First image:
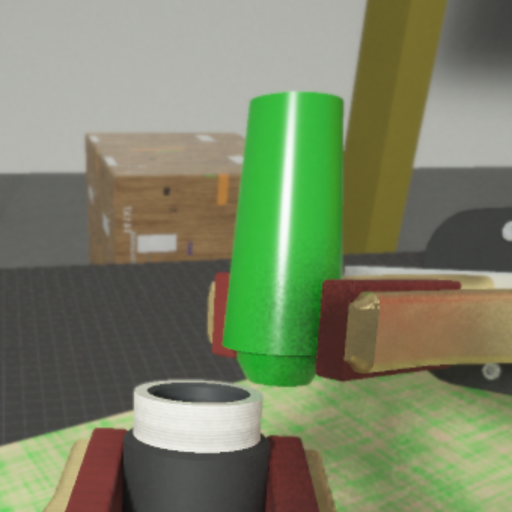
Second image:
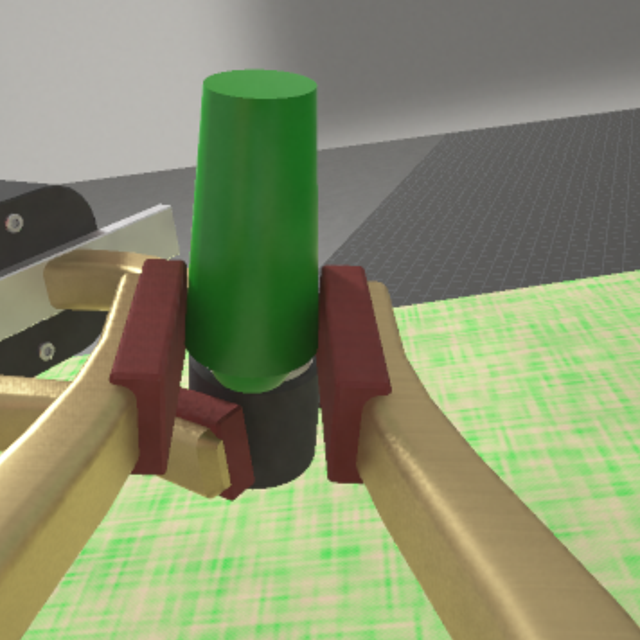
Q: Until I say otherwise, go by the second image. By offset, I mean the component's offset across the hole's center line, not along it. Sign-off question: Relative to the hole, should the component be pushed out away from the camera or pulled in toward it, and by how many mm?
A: Out away from the camera, 16.4 mm

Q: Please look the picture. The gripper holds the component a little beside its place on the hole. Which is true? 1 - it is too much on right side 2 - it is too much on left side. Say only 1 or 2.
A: 2
